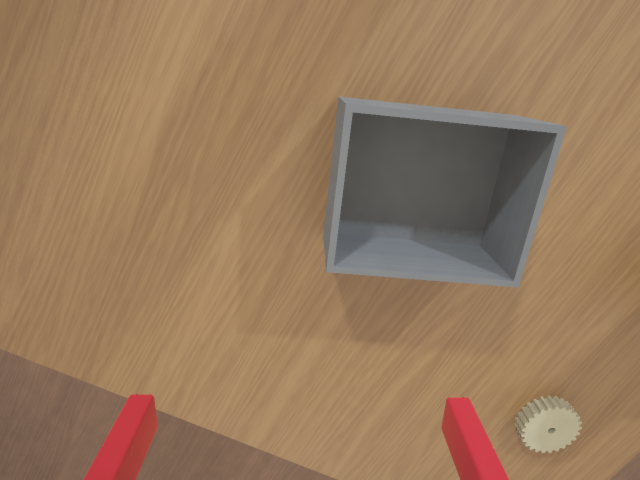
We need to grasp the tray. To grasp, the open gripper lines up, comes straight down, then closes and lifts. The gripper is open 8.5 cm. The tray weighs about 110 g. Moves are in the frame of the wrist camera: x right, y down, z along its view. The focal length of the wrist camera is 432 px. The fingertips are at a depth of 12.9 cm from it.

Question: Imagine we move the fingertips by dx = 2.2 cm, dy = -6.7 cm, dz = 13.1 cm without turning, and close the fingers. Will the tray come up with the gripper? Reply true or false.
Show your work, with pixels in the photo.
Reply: Open fingertips: [276, 211] and [416, 215]
Their height above the table: 3.5 cm
Way in: clear.
The fingers overlap it by 2.3 cm from their tips.
Width at the pads: 0.3 cm
Once gripped, the pads press on it head-on.
Weight: about 110 g
Center of mass: [423, 187], 5.8 cm horizontally from the middle of where it's gripped
The pads can hold that.
Answer: true

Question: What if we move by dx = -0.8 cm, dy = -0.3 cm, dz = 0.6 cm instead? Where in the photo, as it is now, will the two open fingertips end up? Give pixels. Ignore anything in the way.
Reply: [139, 391] and [411, 394]

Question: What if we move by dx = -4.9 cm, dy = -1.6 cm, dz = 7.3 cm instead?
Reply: [112, 311] and [294, 314]

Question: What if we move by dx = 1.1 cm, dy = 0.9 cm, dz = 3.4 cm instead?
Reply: [221, 396] and [446, 398]

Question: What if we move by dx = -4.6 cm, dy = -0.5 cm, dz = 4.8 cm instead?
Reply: [90, 350] and [299, 352]

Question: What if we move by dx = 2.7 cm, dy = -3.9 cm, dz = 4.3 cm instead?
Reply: [266, 266] and [478, 271]
